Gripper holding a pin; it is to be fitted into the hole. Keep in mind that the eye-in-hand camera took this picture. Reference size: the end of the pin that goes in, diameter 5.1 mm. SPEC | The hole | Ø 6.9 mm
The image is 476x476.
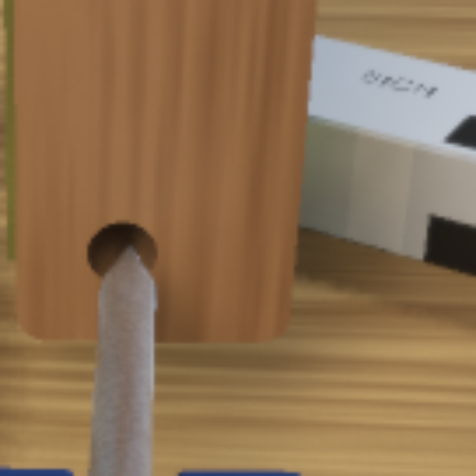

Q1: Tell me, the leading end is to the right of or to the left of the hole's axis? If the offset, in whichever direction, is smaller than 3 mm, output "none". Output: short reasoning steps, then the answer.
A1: Leading end at (129, 249), hole at (122, 253)
Gap along the axis ≈ 2.1 mm
Pushed straight in, it lands at (129, 239)
Its miss has a component of 7.6 px to the right
Scale that way ≈ 10.29 px/mm
Offset = 7.6 / 10.29 = 0.7 mm
Answer: none
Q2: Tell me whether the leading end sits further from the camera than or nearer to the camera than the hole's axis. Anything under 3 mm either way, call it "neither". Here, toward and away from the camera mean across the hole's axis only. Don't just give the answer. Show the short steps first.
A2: Leading end at (129, 249), hole at (122, 253)
Gap along the axis ≈ 2.1 mm
Pushed straight in, it lands at (129, 239)
Its miss has a component of 13.9 px nearer to the camera
Scale that way ≈ 9.06 px/mm
Offset = 13.9 / 9.06 = 1.5 mm
Answer: neither
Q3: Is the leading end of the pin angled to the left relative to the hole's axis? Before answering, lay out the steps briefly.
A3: Leading end at (129, 249)
30 mm back along its center line: (122, 424)
If it were straight, that would be at (136, 424)
The difference has a component of 14.1 px to the left
At about 12.11 px/mm, that's 14.1 / 12.11 = 1.2 mm
Its back end leans asin(1.2 / 30) = 2° that way, so its leading end points to the right
Answer: no
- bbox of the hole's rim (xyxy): [87, 222, 157, 284]
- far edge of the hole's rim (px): (123, 284)
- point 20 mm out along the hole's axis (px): (125, 362)
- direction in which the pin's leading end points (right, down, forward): [0.05, -0.55, 0.84]
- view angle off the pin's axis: 29°
